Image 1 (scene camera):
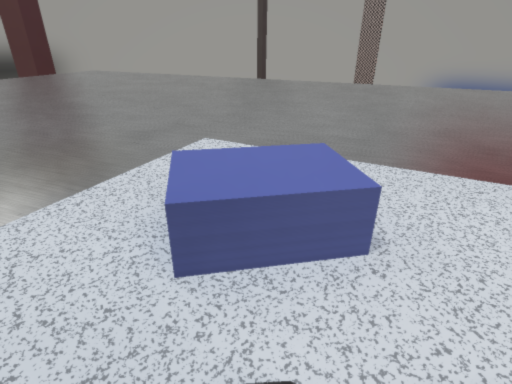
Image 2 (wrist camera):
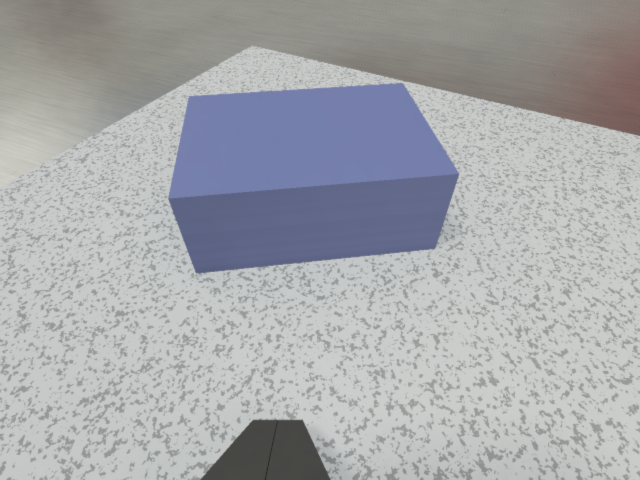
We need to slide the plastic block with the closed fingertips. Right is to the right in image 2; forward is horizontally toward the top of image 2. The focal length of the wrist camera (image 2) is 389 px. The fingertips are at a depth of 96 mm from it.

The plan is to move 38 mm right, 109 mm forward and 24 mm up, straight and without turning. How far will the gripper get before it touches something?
About 66 mm
